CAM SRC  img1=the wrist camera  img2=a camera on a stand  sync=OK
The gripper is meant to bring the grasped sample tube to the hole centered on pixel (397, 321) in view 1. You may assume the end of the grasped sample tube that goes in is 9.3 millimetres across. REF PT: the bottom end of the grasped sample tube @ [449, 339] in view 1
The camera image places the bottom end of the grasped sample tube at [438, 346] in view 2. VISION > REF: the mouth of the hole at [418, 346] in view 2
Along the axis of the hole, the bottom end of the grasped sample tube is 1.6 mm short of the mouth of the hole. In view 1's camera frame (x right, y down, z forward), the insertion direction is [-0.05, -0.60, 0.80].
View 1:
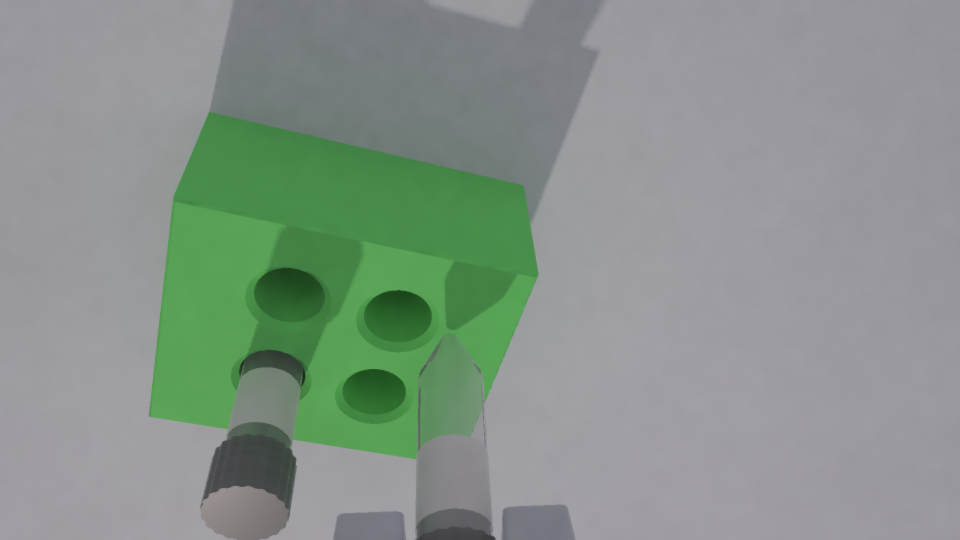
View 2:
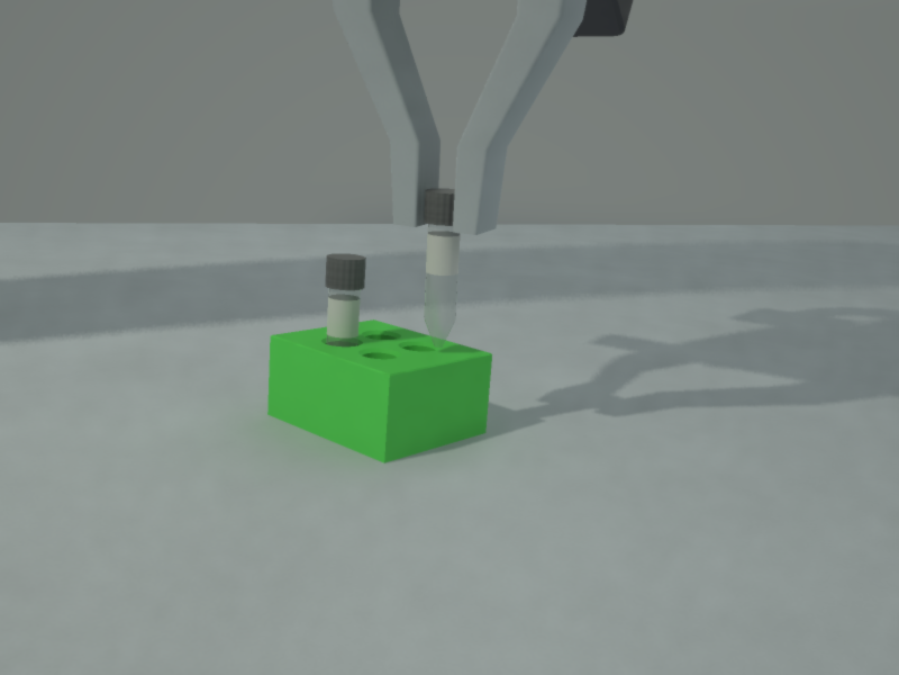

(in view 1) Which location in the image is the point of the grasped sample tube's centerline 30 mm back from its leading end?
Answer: [453, 507]
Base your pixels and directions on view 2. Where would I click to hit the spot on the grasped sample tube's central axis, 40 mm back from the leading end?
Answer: [444, 210]
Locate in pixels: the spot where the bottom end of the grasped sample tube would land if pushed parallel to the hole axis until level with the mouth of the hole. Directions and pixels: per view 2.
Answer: [438, 352]
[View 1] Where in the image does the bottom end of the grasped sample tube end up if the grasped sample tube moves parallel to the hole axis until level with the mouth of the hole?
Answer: [449, 331]
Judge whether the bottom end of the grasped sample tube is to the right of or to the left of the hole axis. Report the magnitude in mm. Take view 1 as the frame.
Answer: Right, 7.7 mm
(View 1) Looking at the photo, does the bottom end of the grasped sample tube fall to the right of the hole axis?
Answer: Yes
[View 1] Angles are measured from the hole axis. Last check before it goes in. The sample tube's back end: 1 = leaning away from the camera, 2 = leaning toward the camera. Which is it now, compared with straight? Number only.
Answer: 1
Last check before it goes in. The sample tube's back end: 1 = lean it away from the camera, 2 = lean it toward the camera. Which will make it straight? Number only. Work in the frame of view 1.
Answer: 2
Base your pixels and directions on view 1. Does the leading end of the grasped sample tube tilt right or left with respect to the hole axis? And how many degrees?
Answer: 0 degrees
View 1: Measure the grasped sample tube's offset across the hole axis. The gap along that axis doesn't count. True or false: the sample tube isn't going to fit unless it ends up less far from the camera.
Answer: True
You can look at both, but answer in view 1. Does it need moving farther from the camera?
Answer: No.
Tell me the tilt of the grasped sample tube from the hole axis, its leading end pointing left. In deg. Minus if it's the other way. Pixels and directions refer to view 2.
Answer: -1
